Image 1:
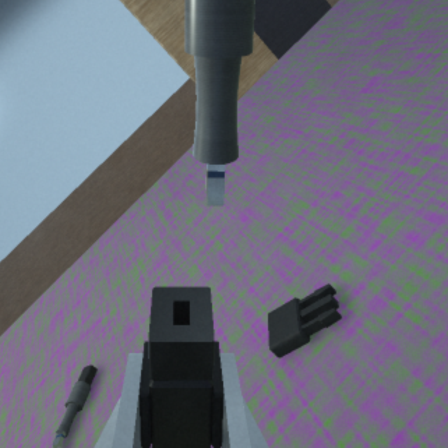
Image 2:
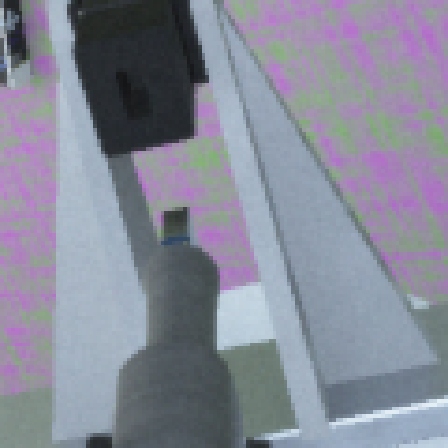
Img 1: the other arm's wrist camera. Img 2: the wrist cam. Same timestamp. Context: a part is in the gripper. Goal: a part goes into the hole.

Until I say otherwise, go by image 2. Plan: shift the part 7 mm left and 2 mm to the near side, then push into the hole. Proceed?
Yes. It's already straight, so go ahead.
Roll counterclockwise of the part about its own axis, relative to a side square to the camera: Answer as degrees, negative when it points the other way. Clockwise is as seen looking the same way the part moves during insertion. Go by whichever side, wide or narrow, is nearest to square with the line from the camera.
+14
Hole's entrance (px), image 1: [181, 312]
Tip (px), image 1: [214, 196]
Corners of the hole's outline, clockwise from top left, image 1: [173, 300], [189, 300], [190, 324], [172, 324]
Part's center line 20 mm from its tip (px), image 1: [217, 89]
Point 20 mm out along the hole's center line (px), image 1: [181, 225]
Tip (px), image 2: [183, 234]
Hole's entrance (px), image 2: [134, 93]
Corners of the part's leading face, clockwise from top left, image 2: [162, 210], [188, 205], [202, 258], [177, 263]
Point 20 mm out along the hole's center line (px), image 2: [126, 177]
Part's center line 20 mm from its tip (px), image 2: [180, 354]
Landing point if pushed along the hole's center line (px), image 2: [185, 108]
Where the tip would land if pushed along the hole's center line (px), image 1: [211, 325]
